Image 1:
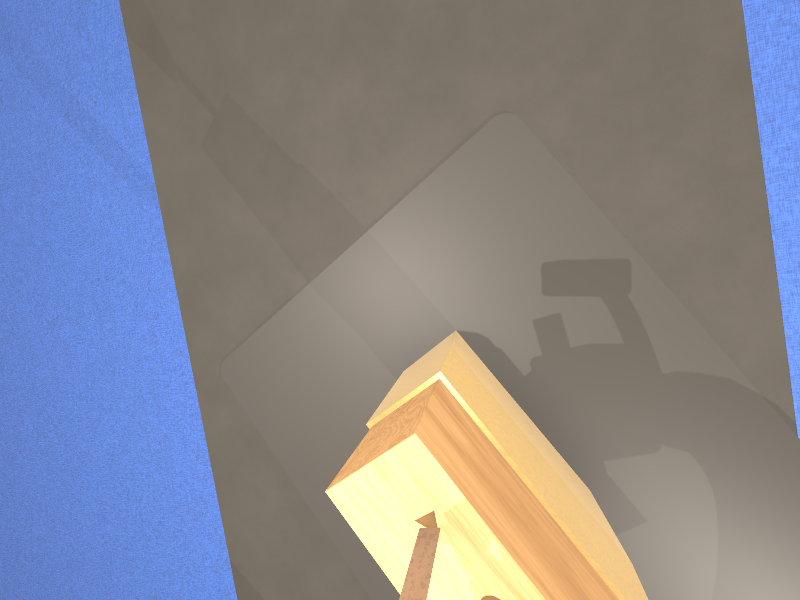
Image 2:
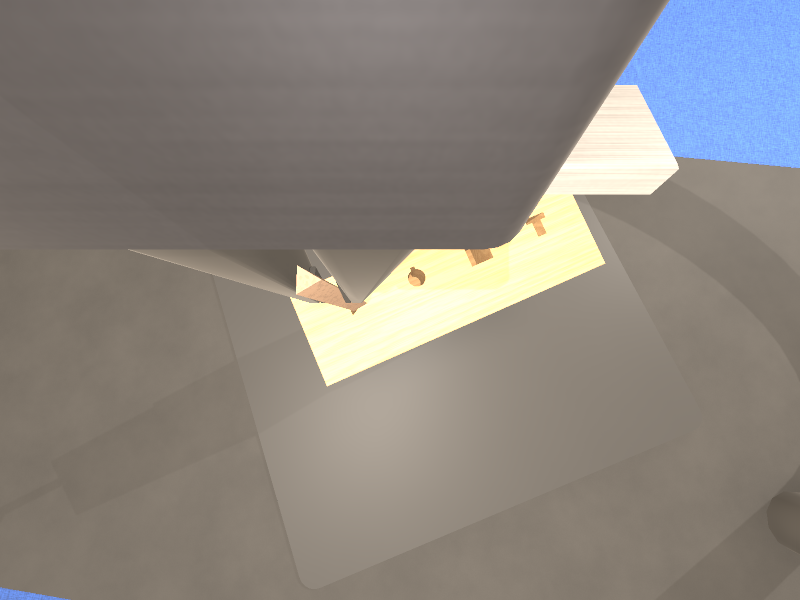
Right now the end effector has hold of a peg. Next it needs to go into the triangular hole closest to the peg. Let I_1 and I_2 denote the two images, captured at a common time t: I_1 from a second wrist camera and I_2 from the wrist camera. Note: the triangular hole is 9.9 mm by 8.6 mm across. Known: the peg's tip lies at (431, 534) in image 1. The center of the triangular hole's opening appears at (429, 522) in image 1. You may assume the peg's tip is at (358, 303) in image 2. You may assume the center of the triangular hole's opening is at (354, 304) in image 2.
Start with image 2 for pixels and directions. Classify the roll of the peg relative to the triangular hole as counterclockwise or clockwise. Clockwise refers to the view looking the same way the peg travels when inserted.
clockwise
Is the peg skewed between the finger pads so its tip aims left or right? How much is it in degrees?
right, 4°
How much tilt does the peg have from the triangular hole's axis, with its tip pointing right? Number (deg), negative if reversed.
5
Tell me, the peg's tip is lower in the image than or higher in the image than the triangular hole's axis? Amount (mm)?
higher, 0.7 mm
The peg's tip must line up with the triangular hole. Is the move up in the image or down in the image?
down
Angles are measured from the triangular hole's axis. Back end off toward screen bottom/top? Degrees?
Toward screen top, 2°
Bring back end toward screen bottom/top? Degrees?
Toward screen bottom, 2°
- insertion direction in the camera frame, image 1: [0.31, -0.14, 0.94]
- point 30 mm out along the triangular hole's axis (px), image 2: (343, 301)
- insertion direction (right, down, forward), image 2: [-0.02, 0.06, 1.00]
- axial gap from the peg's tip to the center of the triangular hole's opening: 2.2 mm
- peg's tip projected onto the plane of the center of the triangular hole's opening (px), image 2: (359, 303)
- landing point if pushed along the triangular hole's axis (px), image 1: (432, 528)
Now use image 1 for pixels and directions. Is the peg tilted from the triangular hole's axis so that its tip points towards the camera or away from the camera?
away
